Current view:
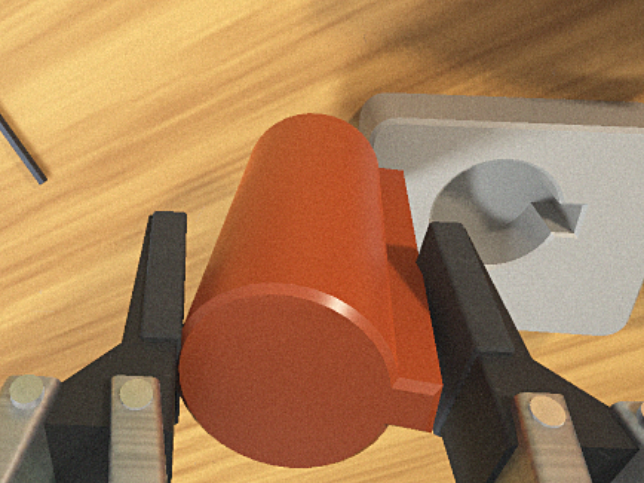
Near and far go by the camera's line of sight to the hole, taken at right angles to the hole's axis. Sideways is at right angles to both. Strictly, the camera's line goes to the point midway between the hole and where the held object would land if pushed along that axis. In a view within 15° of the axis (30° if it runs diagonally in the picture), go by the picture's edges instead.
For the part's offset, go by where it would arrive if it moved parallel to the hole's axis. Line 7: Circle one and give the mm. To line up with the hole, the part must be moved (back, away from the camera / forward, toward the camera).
Back, away from the camera, 38.2 mm
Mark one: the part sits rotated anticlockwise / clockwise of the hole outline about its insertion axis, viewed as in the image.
clockwise
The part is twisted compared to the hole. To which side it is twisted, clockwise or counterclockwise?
Clockwise
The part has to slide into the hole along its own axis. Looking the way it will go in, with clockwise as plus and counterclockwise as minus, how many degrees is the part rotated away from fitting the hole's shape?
+2°
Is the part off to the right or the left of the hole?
It's off to the left.
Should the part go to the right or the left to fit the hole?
It should go to the right.
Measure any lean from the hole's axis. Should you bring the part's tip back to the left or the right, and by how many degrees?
The left, 4°
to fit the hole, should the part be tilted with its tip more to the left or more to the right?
left
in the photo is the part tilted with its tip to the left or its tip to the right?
right
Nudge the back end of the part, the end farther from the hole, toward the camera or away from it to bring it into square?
Away from it
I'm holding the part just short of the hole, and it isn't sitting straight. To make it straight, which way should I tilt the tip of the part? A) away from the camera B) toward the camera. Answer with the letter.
B
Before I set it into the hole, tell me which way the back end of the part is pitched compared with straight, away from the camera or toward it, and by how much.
Toward the camera by 7°
